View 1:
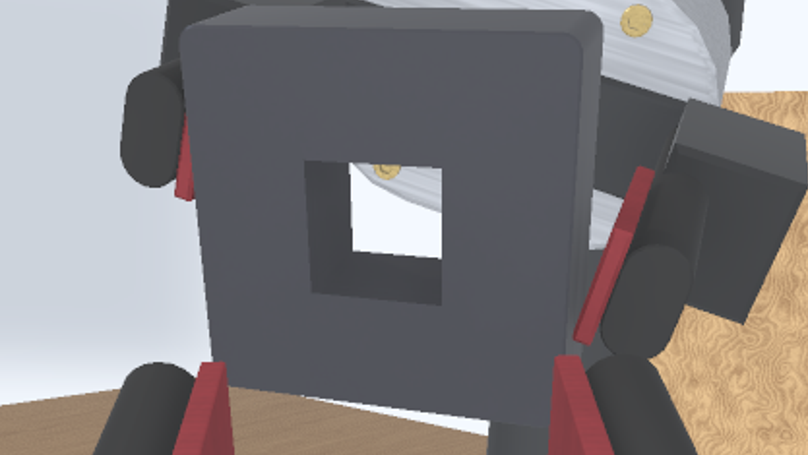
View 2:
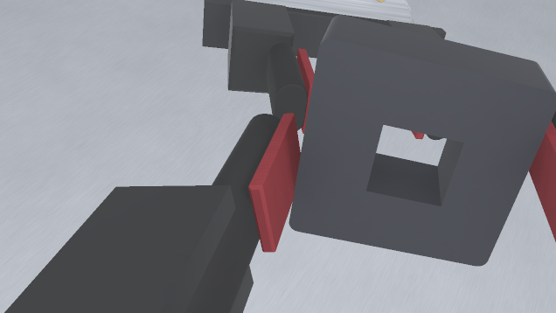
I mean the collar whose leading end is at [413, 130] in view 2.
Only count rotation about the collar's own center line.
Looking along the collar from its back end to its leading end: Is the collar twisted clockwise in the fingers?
yes
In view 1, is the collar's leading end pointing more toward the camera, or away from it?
toward
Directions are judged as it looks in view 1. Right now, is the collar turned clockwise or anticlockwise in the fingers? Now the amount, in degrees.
anticlockwise, 15°
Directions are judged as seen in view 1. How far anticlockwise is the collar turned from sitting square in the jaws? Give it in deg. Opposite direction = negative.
+15
